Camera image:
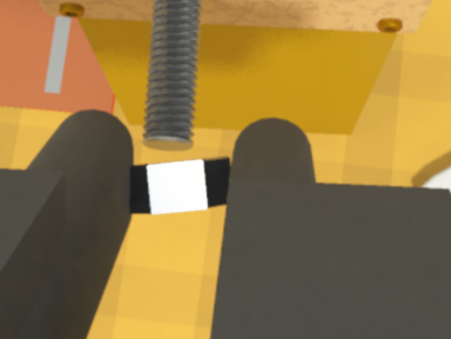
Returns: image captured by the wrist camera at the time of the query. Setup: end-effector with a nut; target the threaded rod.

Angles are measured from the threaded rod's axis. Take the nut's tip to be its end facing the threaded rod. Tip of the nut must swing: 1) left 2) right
2

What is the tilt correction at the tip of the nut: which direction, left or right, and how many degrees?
Right, 9.3°

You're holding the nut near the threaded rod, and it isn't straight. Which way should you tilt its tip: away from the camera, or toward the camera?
away

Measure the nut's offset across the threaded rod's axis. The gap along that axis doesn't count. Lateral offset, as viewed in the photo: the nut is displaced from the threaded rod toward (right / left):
Right

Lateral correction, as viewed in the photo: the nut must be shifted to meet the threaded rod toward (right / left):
Left

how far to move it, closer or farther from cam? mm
farther, 7.5 mm

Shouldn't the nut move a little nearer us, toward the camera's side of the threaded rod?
No

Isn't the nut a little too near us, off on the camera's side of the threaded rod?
Yes
